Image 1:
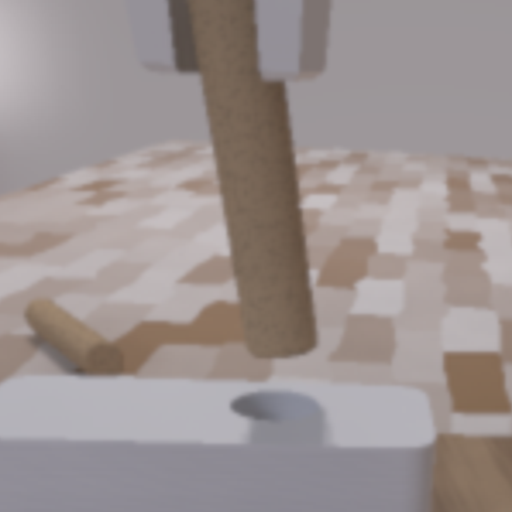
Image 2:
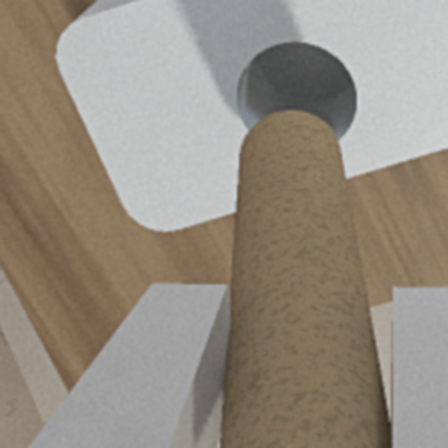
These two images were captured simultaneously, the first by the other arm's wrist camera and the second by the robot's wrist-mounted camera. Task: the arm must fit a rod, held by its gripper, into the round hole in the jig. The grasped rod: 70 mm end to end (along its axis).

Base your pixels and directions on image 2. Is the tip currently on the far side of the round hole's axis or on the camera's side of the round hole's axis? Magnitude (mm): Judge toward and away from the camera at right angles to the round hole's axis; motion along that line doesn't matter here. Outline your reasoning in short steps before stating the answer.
Image 2: tip at [290, 155], round hole at [297, 99]
Image 1: tip at [283, 350], round hole at [275, 405]
Let g be the gap along the axis, d the offset away from image 2's camera, and s the offset to the right in image 2
s ≈ 1.1 mm
In image 2 it looks 7.7 mm out along the axis: 0.36 g + 0.93 d - 0.01 s = 7.7
In image 1 it looks 10.4 mm out along the axis: 0.94 g + 0.26 d + 0.21 s = 10.4
Solving: g = 9.5 mm, d = 4.6 mm
Final answer: 4.6 mm to the far side

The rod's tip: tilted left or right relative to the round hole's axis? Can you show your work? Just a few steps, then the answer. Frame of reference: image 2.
Tip at [290, 155]
50 mm back along its center line: [302, 369]
If it were straight, that would be at [234, 375]
The difference has a component of 64.3 px right
At about 11.0 px/mm, that's 64.3 / 11.0 = 5.8 mm
Its back end leans asin(5.8 / 50) = 7° that way, so its tip points left
Final answer: Left

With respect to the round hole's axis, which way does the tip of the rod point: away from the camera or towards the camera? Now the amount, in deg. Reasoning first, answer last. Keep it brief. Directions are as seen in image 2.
Tip at [290, 155]
50 mm back along its center line: [302, 369]
If it were straight, that would be at [234, 375]
The difference has a component of 18.4 px towards the camera
At about 9.3 px/mm, that's 18.4 / 9.3 = 2.0 mm
Its back end leans asin(2.0 / 50) = 2° that way, so its tip points away from the camera
Final answer: 2 degrees away
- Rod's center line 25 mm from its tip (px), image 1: [263, 212]
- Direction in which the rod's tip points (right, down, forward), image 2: [-0.16, -0.34, 0.93]
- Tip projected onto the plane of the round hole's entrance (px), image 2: [297, 129]
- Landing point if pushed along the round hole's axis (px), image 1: [285, 397]

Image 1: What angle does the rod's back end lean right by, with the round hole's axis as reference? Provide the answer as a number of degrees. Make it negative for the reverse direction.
-7

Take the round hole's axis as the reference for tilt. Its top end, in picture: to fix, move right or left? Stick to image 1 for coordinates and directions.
right
